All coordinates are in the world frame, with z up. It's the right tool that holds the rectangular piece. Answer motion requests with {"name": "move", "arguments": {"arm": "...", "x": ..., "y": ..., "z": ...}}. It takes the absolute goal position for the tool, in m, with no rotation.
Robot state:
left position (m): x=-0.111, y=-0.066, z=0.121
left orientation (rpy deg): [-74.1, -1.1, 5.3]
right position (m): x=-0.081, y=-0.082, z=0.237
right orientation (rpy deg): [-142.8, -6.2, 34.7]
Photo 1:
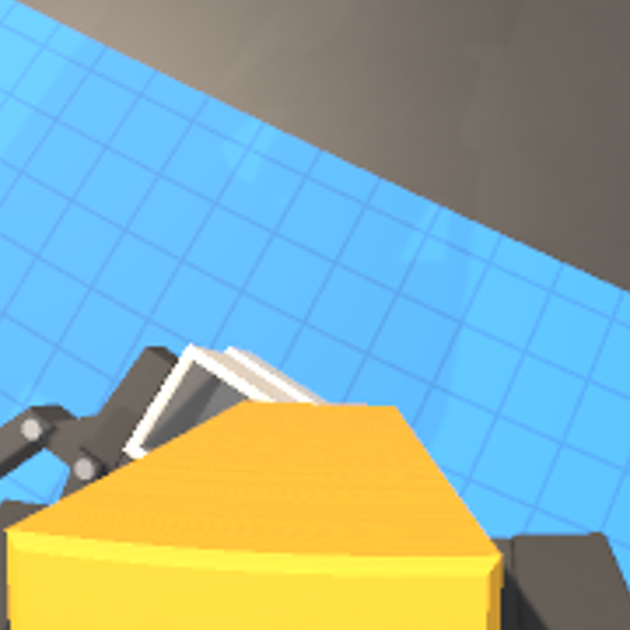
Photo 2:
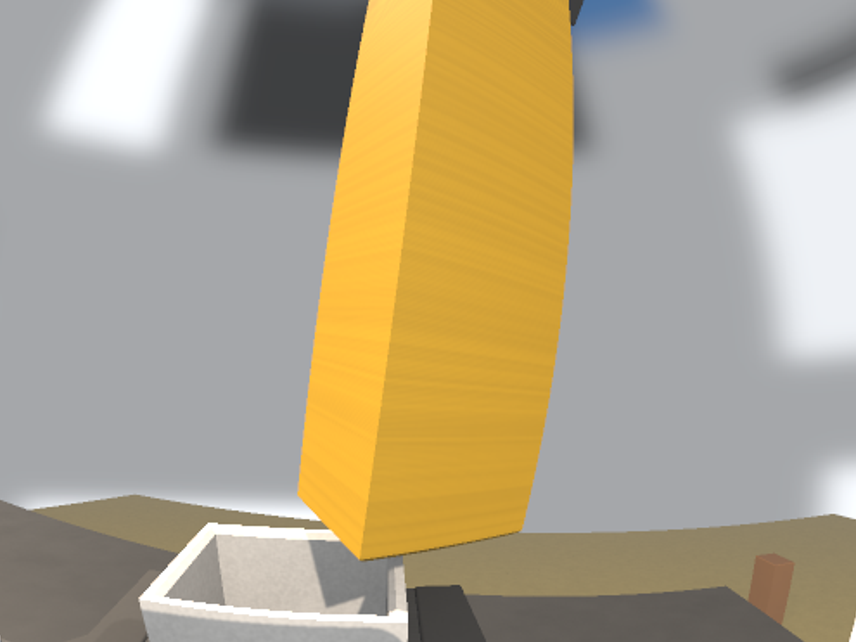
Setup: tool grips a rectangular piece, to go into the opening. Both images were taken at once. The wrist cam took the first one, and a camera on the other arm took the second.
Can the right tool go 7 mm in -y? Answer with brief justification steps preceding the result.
Now at x=-0.081, y=-0.082, z=0.237
Move by x=0.000, y=-0.007, z=0.000
x: -0.081 + 0.000 = -0.081
y: -0.082 - 0.007 = -0.089
z: 0.237 + 0.000 = 0.237
Final answer: {"name": "move", "arguments": {"arm": "right", "x": -0.081, "y": -0.089, "z": 0.237}}
